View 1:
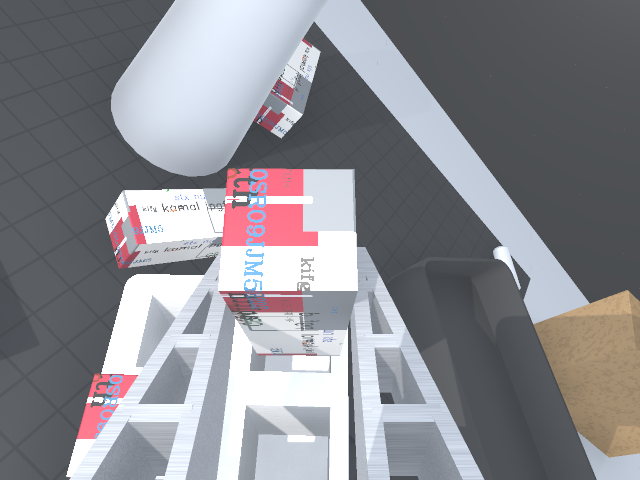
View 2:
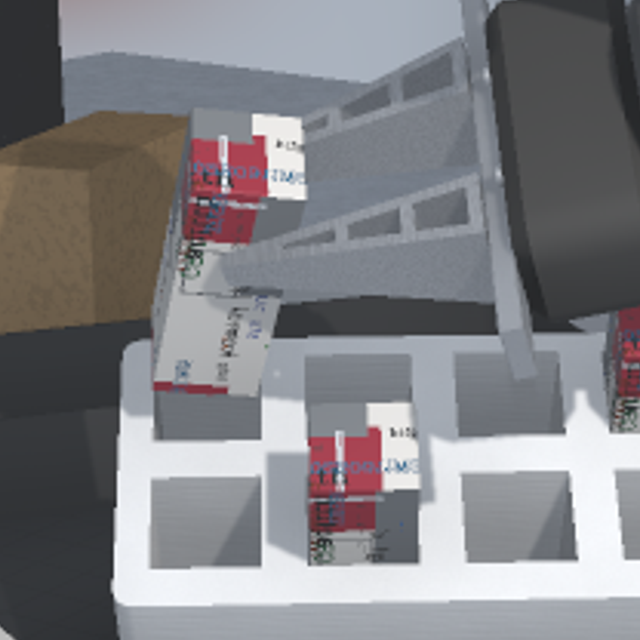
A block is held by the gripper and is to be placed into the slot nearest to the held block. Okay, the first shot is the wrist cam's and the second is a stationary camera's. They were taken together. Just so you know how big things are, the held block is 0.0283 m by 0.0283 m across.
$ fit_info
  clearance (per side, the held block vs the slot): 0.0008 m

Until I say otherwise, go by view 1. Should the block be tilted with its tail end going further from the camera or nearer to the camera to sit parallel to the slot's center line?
further
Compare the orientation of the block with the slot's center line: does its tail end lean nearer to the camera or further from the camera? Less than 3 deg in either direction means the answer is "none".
nearer
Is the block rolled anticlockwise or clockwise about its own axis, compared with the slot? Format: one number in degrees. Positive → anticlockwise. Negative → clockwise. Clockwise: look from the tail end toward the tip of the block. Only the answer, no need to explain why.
2
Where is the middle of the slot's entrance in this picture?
(292, 333)
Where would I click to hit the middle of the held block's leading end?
(299, 316)
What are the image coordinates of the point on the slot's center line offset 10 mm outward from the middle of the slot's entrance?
(291, 323)
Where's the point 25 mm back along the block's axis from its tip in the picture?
(297, 296)
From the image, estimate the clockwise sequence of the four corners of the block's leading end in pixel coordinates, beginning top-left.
(263, 279), (337, 279), (338, 354), (259, 354)
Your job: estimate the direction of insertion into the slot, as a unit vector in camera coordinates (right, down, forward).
[0.00, 0.55, 0.84]
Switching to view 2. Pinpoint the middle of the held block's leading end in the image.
(203, 355)
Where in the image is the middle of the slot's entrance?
(207, 398)
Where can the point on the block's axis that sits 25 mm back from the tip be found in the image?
(216, 296)
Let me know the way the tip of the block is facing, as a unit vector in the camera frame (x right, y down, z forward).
[-0.20, 0.59, 0.78]
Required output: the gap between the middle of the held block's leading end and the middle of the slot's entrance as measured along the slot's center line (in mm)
15
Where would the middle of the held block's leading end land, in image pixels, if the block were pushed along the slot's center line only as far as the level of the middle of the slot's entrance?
(205, 389)
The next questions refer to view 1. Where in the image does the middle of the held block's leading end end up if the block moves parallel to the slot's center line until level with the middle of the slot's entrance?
(300, 332)
